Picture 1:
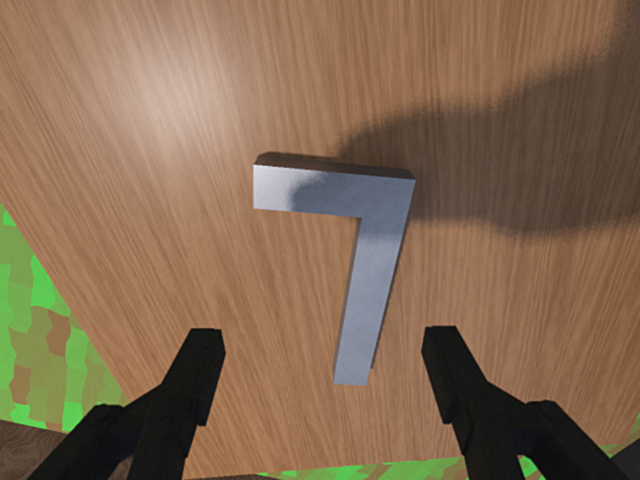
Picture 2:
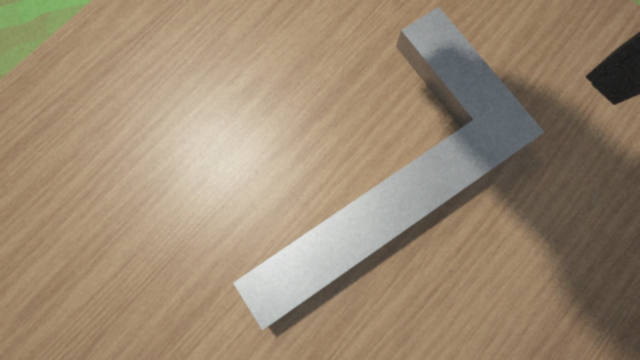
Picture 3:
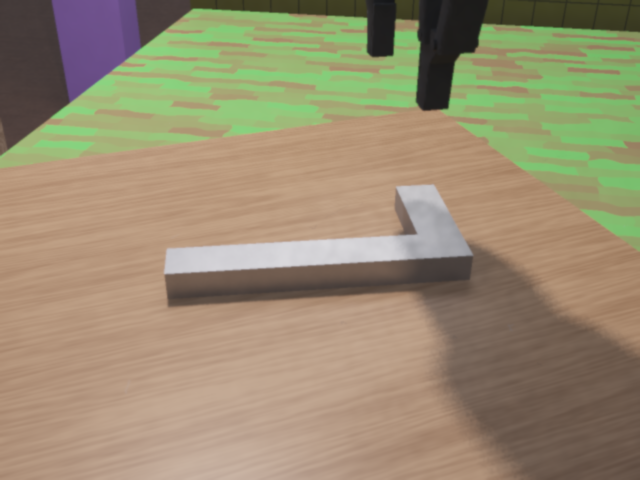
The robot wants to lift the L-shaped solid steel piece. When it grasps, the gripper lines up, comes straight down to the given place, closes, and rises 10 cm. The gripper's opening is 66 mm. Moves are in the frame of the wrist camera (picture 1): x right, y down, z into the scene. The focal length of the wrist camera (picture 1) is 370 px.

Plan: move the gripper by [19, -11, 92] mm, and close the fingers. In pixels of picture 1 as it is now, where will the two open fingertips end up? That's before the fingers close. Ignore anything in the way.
[297, 278] and [410, 277]

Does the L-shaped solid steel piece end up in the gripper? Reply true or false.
true
